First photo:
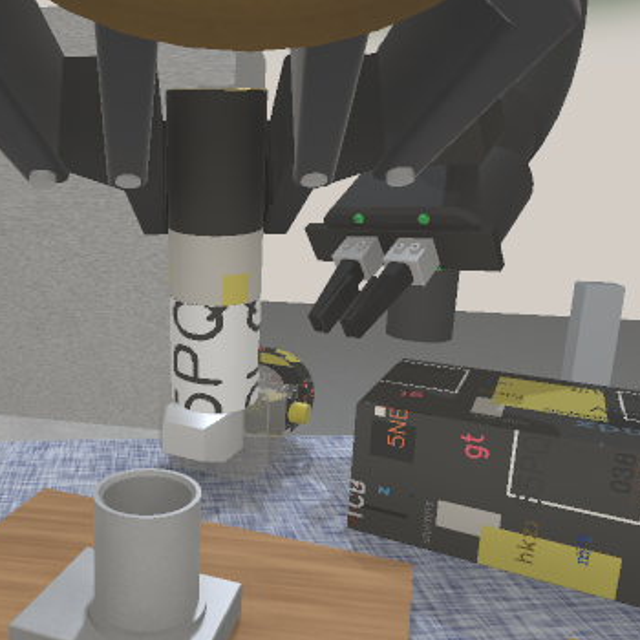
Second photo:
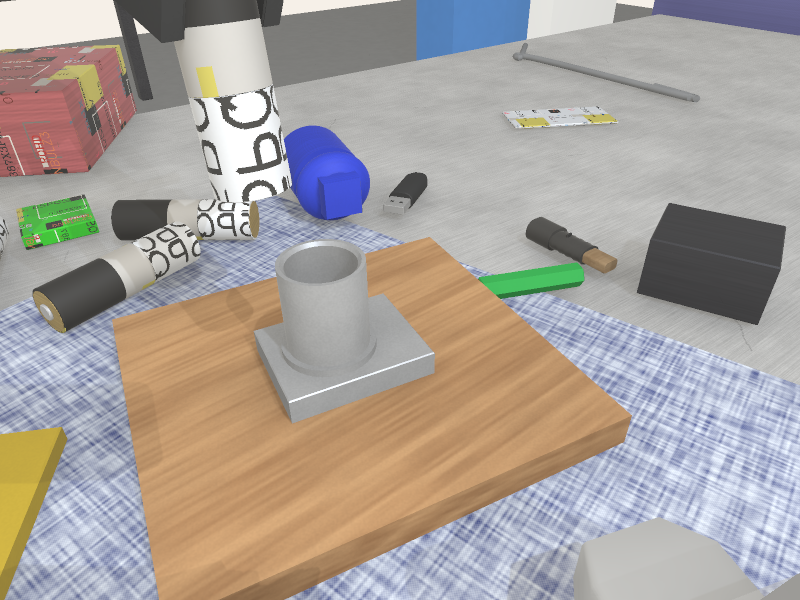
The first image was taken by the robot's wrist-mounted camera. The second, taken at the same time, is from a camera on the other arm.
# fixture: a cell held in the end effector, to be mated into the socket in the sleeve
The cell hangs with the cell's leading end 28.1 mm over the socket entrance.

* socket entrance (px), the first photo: [147, 491]
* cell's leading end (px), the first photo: [214, 394]
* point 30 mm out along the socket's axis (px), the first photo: [147, 380]
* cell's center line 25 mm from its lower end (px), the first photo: [215, 297]
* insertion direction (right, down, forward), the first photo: [-0.02, 0.98, 0.22]
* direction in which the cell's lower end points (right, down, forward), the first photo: [0.01, 0.94, 0.35]
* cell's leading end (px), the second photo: [253, 190]
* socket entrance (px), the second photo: [320, 261]
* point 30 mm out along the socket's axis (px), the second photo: [310, 169]
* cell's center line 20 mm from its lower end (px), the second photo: [236, 115]
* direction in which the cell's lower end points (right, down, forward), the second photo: [0.10, 0.88, 0.47]
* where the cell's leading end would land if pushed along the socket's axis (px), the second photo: [268, 277]
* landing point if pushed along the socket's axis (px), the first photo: [211, 500]

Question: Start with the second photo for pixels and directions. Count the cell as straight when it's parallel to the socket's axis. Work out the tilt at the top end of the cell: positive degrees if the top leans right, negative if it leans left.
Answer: -4°

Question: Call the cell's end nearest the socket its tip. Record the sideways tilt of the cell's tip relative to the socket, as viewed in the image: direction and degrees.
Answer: Right, 4°

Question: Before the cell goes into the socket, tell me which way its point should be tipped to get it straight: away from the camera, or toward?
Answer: Away

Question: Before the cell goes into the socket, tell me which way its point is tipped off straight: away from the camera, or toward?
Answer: Toward

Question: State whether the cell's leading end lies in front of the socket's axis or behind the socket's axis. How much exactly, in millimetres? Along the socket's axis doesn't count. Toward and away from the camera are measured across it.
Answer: in front, 6 mm
